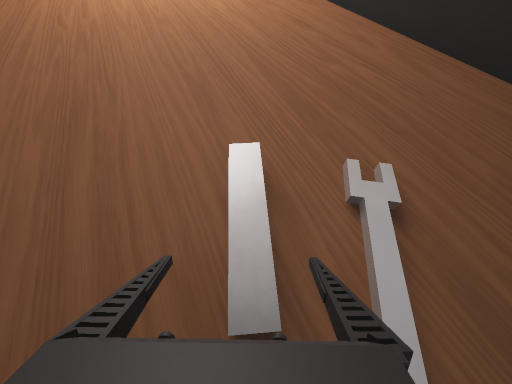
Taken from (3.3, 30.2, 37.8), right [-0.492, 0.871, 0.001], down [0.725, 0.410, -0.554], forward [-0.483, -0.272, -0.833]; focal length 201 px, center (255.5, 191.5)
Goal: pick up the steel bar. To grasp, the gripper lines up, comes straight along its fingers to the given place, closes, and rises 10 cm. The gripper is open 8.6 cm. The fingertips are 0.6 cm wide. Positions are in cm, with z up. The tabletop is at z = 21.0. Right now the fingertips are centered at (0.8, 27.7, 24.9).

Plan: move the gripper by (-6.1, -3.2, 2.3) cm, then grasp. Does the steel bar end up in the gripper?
No
